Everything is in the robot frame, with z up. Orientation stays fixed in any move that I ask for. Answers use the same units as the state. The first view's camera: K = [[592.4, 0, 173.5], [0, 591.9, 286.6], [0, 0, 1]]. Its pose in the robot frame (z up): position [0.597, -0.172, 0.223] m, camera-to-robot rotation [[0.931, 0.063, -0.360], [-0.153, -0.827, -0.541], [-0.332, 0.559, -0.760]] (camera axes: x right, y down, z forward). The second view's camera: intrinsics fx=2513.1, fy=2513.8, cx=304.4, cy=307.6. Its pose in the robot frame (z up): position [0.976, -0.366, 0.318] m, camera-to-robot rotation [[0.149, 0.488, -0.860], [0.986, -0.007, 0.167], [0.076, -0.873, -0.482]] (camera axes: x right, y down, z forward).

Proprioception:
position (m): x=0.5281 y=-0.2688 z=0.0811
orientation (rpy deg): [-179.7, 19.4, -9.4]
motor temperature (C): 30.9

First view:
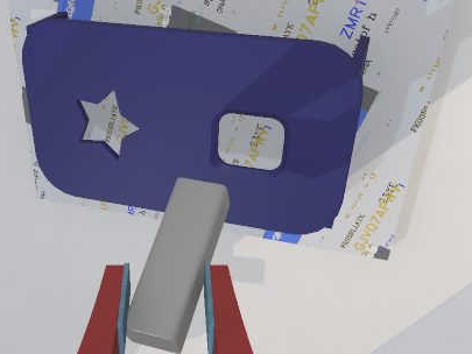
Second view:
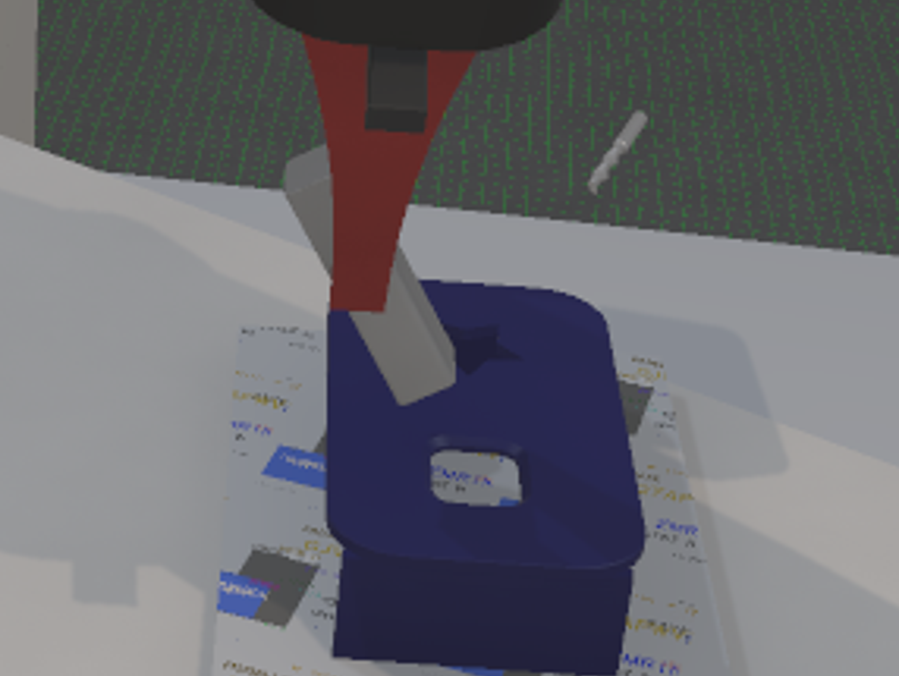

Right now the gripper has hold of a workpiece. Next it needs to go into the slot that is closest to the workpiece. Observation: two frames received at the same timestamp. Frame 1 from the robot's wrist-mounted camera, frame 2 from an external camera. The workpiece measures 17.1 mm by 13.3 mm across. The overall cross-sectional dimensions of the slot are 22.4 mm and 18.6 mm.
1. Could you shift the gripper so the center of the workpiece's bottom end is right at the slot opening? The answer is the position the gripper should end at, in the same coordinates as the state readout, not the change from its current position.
x=0.5404 y=-0.2589 z=0.0655
